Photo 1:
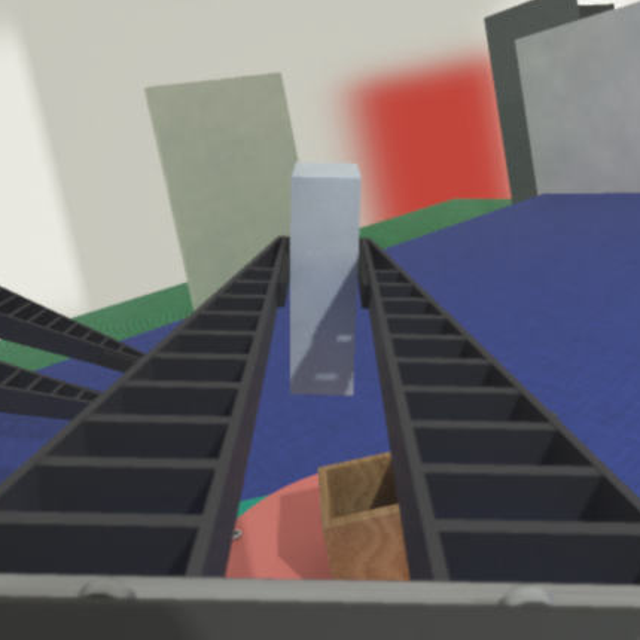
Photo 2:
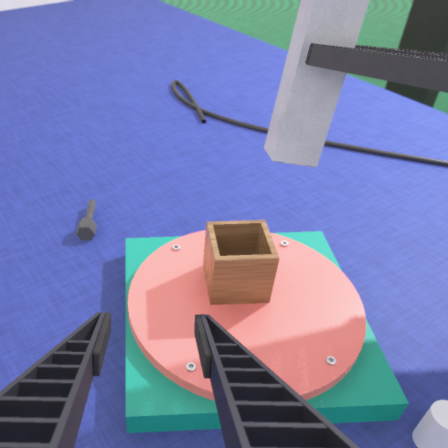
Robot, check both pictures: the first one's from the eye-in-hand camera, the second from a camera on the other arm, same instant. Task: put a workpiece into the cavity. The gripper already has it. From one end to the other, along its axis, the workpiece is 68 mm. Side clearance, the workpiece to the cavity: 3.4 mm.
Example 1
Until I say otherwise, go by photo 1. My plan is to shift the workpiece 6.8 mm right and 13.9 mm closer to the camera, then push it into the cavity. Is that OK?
No. That move goes the wrong way. Swing the workpiece's upper end 11.2 deg left and 8.9 deg farther from the camera, pivoting on its leading end. Roll it 4.6 deg counterclockwise, as seen from its upper end. Shift the workpiece 6.8 mm right and 13.9 mm farther from the camera. Then guide it straight in.
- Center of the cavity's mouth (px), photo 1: (363, 485)
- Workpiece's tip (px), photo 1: (321, 377)
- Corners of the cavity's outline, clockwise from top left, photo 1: (325, 470), (391, 455), (406, 501), (330, 519)
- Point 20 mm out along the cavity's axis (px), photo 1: (353, 433)
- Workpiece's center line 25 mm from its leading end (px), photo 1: (323, 305)
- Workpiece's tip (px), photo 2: (289, 158)
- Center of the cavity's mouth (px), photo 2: (241, 238)
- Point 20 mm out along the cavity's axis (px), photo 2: (246, 206)
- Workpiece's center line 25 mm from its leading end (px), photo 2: (306, 97)
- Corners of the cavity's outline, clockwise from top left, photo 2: (212, 224), (260, 222), (272, 254), (219, 256)
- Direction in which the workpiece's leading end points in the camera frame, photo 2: [-0.13, 0.85, 0.51]
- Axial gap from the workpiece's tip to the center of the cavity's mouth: 49.0 mm
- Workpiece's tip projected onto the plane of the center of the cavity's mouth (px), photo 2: (271, 245)
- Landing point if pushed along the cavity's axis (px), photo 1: (349, 517)
